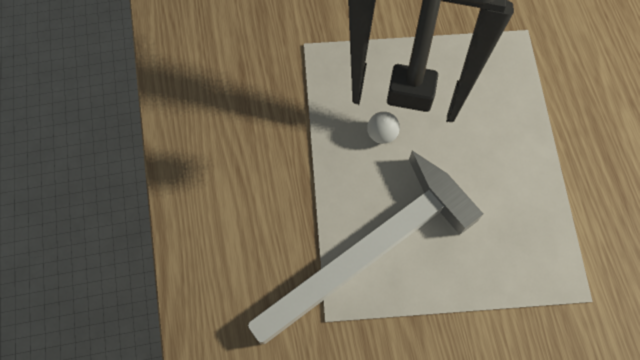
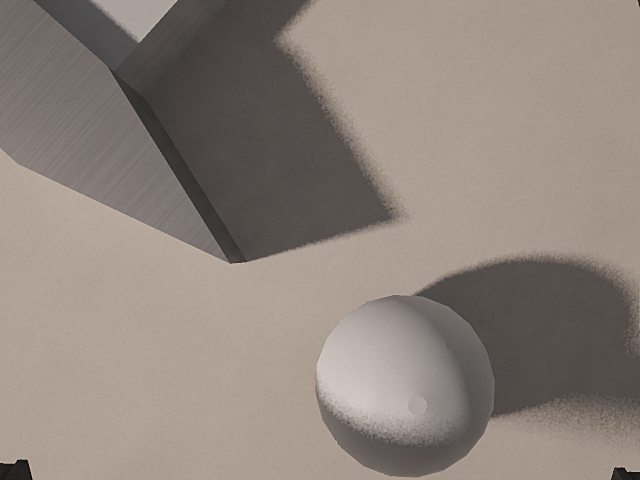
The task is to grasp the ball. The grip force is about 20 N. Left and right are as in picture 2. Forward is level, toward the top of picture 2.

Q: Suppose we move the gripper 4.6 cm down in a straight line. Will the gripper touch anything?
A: Yes.
